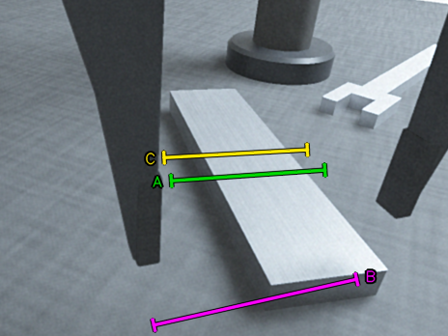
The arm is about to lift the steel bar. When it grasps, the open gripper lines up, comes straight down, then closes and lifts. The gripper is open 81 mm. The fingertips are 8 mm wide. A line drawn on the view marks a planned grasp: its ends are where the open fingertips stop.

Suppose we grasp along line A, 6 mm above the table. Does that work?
Yes
